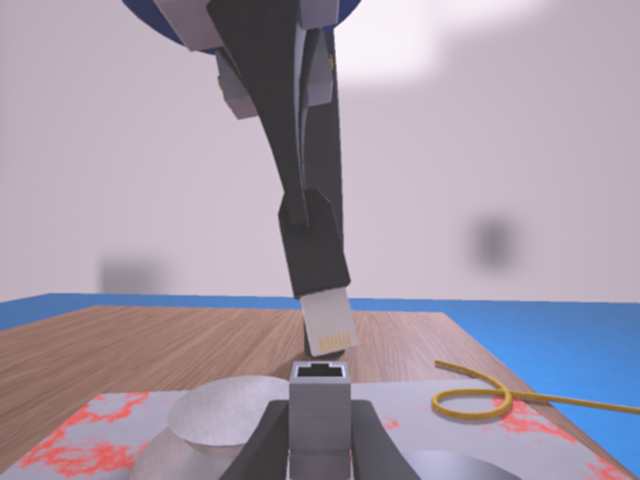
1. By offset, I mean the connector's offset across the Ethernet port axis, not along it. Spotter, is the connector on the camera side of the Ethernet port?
Yes

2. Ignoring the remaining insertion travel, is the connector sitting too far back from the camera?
No.

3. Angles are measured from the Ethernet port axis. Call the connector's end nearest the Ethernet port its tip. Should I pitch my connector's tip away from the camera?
Yes.

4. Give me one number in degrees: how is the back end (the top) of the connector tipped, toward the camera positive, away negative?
-16°

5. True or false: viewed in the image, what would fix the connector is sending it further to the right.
False

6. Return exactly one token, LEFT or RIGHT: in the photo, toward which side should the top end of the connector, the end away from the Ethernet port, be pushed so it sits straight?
RIGHT

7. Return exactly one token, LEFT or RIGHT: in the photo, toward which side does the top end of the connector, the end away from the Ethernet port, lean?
LEFT
